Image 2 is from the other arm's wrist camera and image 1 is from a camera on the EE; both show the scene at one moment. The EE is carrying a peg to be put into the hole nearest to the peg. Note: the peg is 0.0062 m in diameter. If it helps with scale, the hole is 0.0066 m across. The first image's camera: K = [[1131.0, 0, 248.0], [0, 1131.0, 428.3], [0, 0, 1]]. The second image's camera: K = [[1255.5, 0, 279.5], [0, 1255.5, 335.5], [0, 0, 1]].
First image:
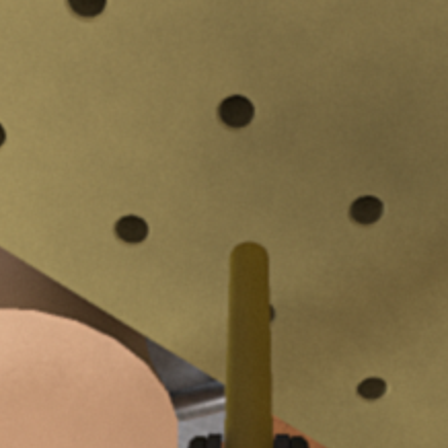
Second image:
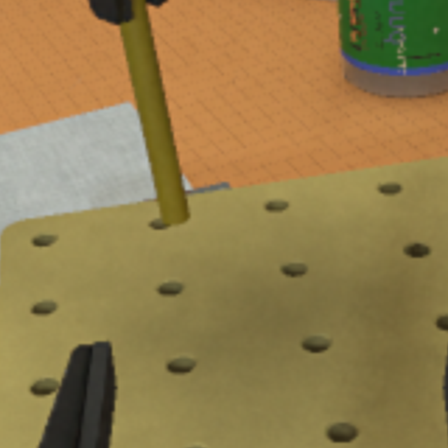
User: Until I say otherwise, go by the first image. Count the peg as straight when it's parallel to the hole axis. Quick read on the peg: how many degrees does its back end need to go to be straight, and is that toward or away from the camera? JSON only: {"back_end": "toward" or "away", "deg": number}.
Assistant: {"back_end": "away", "deg": 4}
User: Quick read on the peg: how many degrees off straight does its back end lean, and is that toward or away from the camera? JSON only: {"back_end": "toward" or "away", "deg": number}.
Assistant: {"back_end": "toward", "deg": 4}
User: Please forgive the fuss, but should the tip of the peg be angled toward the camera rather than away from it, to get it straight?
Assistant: Yes
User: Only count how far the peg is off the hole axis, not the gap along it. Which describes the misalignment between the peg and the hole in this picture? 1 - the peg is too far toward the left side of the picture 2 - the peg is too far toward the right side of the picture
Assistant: 2
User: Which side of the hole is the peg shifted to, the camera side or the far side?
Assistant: The far side, 4 mm.
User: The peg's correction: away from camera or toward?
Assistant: Toward the camera.
